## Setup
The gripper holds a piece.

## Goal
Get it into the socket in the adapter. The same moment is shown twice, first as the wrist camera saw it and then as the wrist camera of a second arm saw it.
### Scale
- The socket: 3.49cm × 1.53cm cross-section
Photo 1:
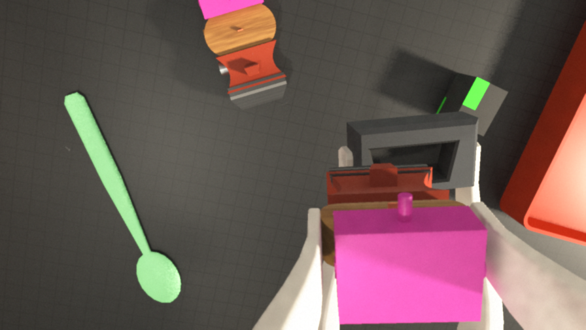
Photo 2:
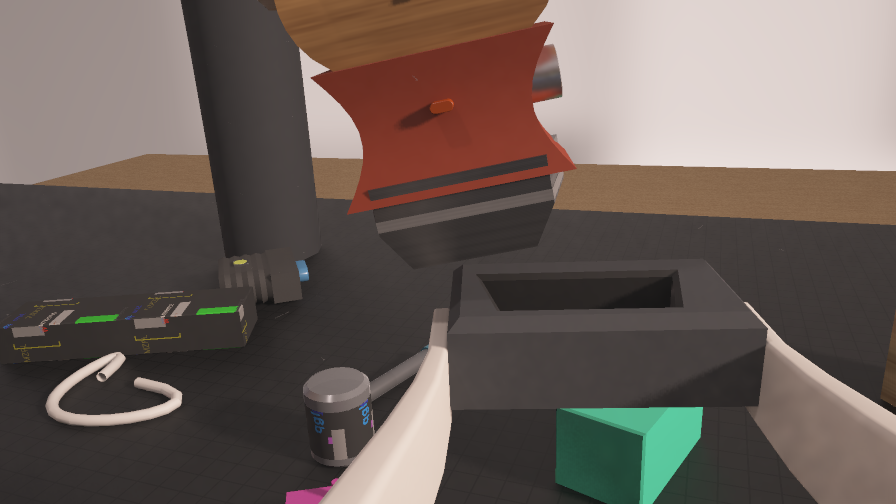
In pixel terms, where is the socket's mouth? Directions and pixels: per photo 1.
[413, 165]
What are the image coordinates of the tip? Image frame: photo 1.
[374, 178]
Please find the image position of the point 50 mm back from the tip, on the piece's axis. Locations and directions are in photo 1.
[396, 241]
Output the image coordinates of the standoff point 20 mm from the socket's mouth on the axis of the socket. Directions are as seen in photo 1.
[434, 181]
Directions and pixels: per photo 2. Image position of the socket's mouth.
[582, 289]
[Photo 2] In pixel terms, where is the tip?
[475, 247]
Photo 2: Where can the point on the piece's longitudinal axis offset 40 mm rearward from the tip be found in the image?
[423, 4]
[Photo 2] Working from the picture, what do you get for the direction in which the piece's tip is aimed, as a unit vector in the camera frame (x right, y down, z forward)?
[0.21, 0.92, 0.32]
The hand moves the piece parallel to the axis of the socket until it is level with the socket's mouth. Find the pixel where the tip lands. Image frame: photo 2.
[476, 293]
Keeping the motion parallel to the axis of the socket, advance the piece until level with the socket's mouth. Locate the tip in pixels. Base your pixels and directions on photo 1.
[368, 171]
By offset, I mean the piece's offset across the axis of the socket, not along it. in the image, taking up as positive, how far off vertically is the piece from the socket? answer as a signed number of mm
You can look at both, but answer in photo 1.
-2.1 mm
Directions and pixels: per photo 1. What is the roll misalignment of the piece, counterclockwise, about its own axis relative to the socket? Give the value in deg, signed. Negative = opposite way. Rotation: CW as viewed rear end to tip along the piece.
0.0
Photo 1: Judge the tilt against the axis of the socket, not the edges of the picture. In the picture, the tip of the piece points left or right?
right
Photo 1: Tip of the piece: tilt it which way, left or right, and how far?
9.7° to the left
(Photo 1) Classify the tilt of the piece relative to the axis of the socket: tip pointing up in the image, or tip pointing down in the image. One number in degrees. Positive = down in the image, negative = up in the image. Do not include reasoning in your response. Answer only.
-0.9
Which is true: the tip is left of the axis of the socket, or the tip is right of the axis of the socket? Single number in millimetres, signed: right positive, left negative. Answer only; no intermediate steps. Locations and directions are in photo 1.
-18.3
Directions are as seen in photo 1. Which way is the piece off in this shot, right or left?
It's off to the left.
